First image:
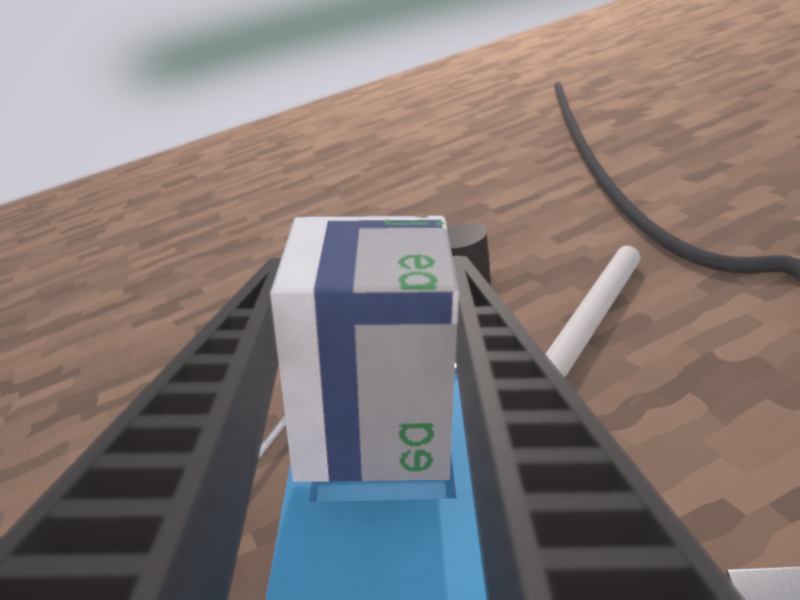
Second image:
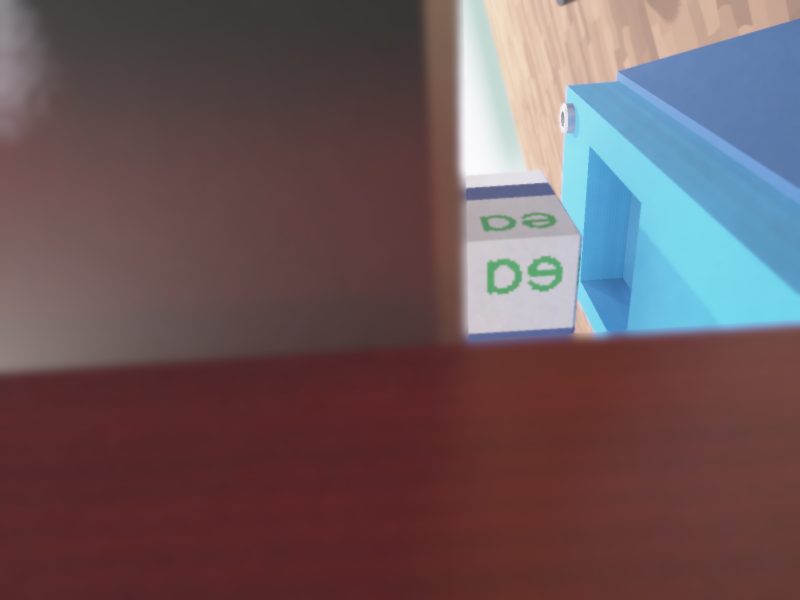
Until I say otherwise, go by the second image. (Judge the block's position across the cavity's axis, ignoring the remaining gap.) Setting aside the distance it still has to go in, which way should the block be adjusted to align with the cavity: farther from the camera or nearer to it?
Farther
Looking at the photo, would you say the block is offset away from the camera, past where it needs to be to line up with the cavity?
No
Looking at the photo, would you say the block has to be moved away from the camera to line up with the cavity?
Yes
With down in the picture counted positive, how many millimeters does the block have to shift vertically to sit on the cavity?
-4.1 mm
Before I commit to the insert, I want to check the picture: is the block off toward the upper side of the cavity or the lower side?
It's off toward the lower side in the picture.
